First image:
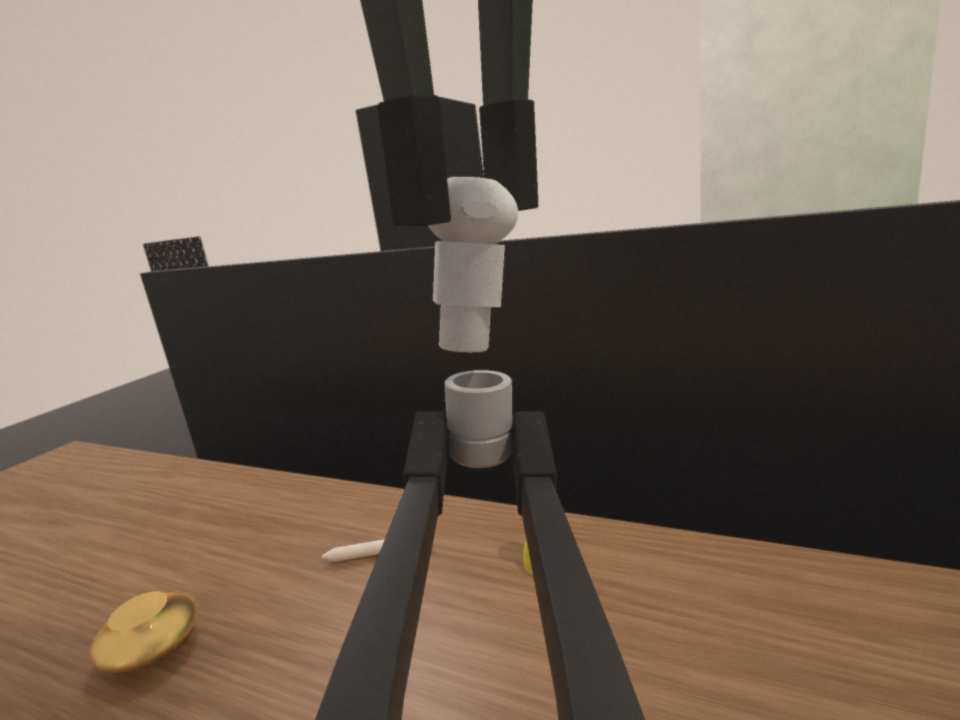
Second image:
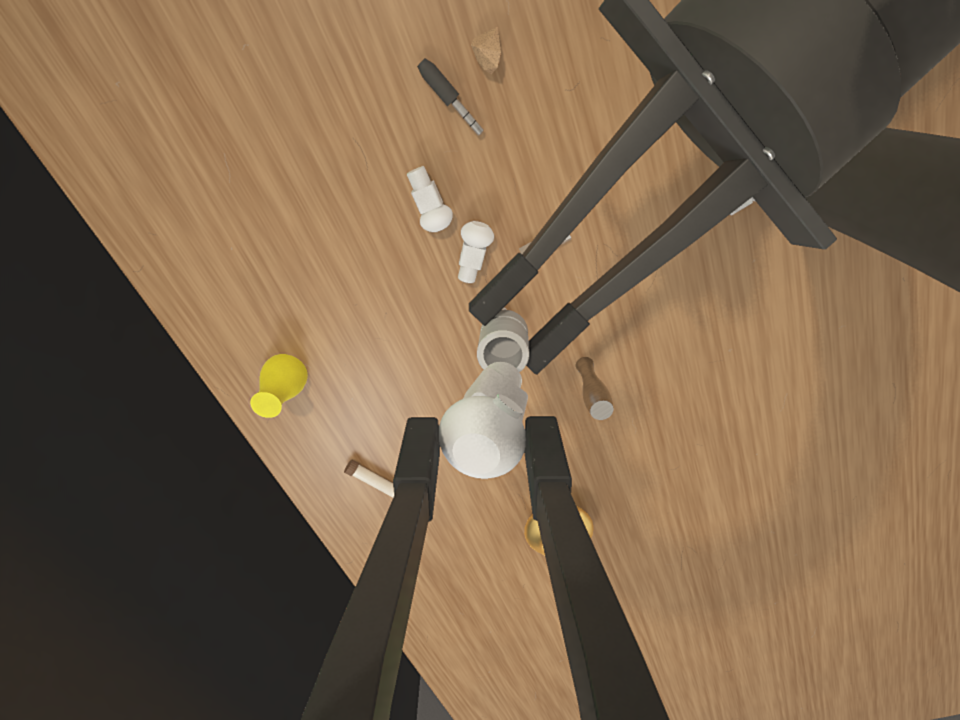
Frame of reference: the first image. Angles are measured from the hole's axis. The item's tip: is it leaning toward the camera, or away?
toward
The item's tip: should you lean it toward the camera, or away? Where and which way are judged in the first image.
away
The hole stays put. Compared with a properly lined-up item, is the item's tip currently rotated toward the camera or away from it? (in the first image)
The tip is rotated 5° toward the camera.
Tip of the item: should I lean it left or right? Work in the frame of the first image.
Right.
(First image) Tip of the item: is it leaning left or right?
Left.
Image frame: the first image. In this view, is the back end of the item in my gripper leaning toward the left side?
No
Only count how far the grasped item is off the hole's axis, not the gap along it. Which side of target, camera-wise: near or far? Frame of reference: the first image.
Far.
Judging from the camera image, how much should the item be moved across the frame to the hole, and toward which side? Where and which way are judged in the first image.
4 mm toward the right
